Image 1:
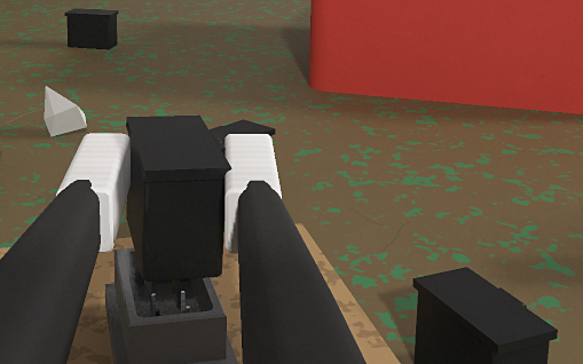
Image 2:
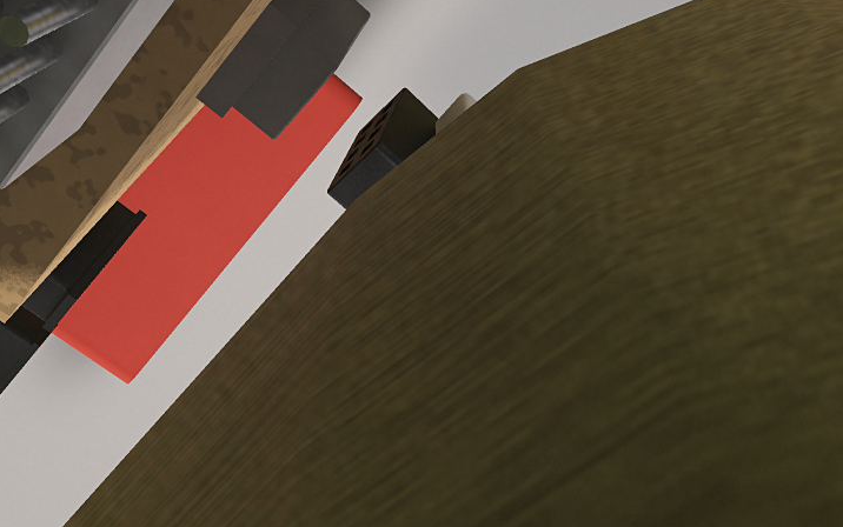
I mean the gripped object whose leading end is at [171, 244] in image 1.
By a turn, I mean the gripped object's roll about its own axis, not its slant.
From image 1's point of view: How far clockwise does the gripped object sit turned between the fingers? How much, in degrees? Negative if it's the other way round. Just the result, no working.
-12.4

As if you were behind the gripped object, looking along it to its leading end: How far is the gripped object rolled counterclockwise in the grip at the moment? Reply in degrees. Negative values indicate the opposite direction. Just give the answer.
12.4

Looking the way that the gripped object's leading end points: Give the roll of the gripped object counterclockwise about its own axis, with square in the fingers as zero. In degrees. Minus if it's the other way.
12.4
